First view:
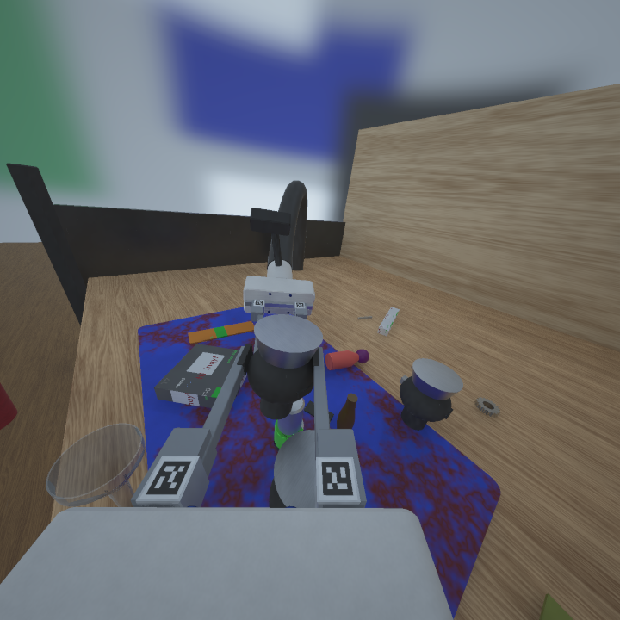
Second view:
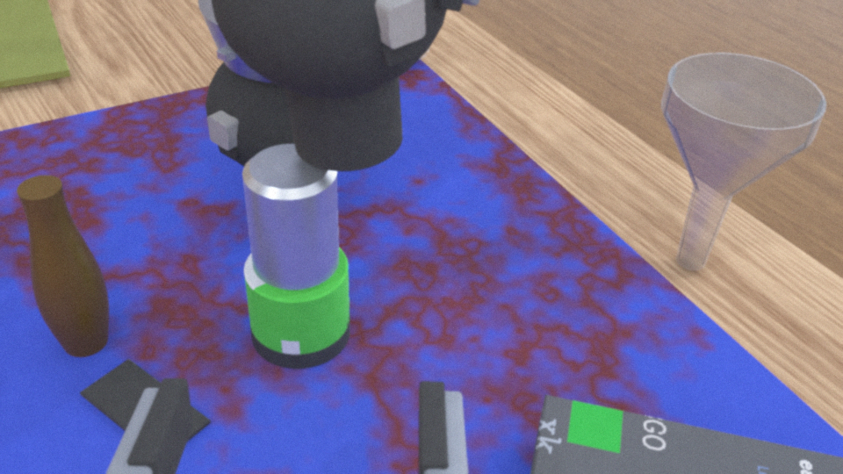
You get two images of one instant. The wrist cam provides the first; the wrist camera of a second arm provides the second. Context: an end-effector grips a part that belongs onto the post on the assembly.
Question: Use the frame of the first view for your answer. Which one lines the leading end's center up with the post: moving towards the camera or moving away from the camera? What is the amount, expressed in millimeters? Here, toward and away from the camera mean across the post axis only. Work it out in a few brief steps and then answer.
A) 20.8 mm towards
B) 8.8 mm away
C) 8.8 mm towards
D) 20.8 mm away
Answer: The first view: leading end at (276, 405), post at (292, 401)
The second view: leading end at (349, 140), post at (289, 165)
Let g be the gap along the axis, d the offset away from the first view's camera, and s the offset to the right in the first view
s ≈ -15.0 mm
In the first view it looks -4.8 mm out along the axis: 0.63 g + 0.78 d + 0.04 s = -4.8
In the second view it looks 6.1 mm out along the axis: 0.82 g - 0.55 d + 0.15 s = 6.1
Solving: g = 4.3 mm, d = -8.8 mm
Answer: B

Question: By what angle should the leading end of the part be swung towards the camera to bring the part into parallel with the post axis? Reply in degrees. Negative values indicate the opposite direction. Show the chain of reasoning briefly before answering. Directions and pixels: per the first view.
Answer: Leading end at (276, 405)
50 mm back along its center line: (283, 364)
If it were straight, that would be at (278, 365)
The difference has a component of 1.3 px away from the camera
At about 0.84 px/mm, that's 1.3 / 0.84 = 1.5 mm
Its back end leans asin(1.5 / 50) = 2° that way, so its leading end points towards the camera
Answer: -2

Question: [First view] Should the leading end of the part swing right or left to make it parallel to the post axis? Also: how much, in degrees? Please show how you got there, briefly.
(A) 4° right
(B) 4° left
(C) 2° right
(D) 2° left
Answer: Leading end at (276, 405)
50 mm back along its center line: (283, 364)
If it were straight, that would be at (278, 365)
The difference has a component of 4.7 px right
At about 1.2 px/mm, that's 4.7 / 1.2 = 3.9 mm
Its back end leans asin(3.9 / 50) = 4° that way, so its leading end points left
Answer: A
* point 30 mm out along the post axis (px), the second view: (282, 67)
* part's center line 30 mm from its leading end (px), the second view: (337, 42)
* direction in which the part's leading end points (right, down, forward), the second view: [0.04, 0.75, 0.65]
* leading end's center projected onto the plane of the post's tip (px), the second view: (349, 153)
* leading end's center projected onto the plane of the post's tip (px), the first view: (275, 408)
